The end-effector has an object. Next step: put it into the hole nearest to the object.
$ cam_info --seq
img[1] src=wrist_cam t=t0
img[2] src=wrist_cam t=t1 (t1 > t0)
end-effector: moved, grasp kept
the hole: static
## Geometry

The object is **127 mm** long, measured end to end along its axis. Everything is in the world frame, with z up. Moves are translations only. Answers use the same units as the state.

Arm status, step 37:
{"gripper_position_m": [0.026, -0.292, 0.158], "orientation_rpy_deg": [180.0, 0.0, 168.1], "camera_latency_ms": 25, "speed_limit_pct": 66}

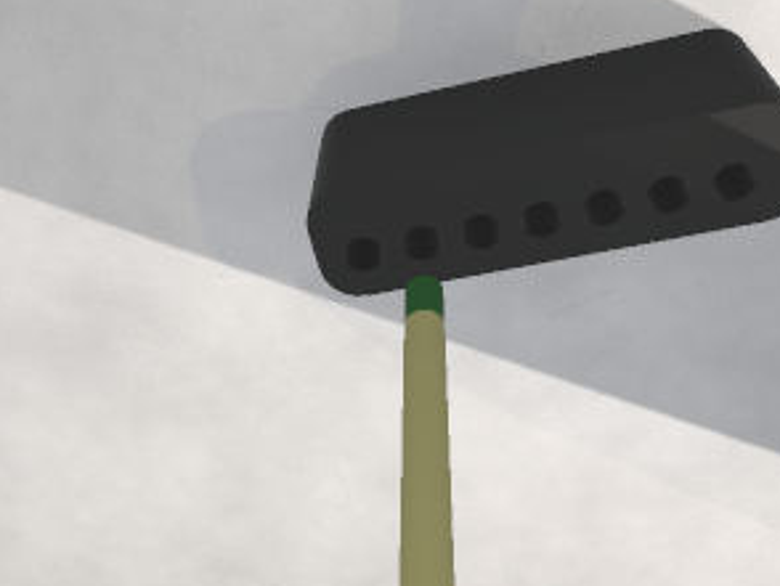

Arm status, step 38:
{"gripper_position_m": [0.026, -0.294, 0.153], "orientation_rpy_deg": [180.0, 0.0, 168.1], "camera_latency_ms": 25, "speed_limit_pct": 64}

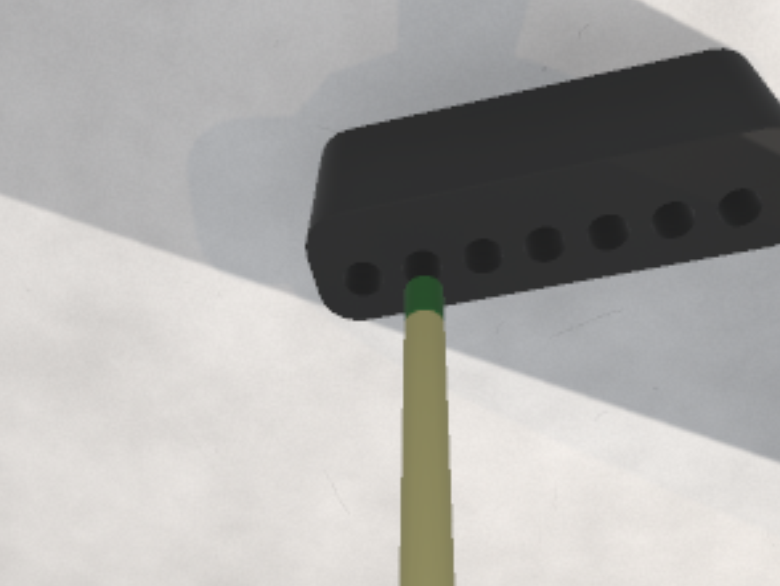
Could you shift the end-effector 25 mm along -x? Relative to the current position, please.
[-0.025, 0.000, 0.000]
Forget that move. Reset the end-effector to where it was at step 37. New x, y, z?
[0.026, -0.292, 0.158]
